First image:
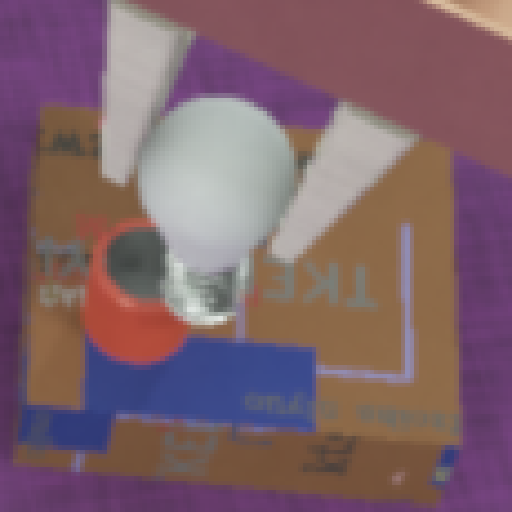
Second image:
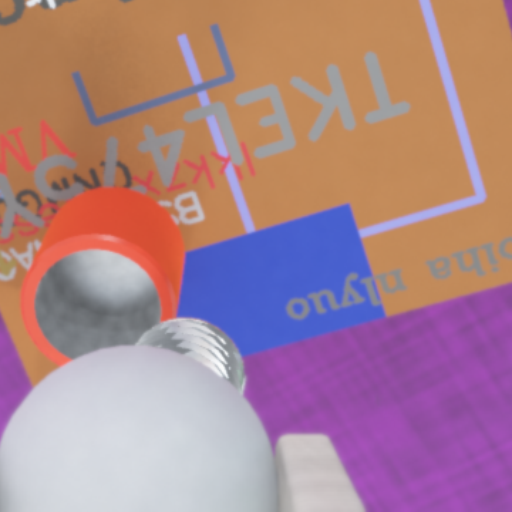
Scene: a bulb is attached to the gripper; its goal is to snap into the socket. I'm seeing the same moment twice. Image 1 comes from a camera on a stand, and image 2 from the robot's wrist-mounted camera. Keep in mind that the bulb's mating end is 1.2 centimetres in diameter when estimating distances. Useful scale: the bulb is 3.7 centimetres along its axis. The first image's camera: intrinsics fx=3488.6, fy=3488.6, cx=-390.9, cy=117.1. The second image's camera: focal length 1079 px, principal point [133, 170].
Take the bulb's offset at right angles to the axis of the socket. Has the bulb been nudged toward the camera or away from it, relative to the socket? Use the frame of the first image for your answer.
Toward it
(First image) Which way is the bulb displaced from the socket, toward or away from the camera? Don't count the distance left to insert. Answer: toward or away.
toward
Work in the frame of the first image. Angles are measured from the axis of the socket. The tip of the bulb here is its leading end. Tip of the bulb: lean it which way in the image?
Left
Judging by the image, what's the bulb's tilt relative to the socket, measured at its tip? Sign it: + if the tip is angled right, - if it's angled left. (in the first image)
4.9°
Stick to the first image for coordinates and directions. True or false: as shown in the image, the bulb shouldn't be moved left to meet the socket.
False
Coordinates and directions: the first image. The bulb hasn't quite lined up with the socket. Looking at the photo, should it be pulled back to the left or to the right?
It should be pulled back to the left.
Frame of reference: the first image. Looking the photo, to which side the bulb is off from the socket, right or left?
Right
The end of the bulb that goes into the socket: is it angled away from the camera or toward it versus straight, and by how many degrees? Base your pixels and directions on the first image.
Toward the camera, 8.6°
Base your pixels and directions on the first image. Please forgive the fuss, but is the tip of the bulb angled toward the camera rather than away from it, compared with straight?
Yes
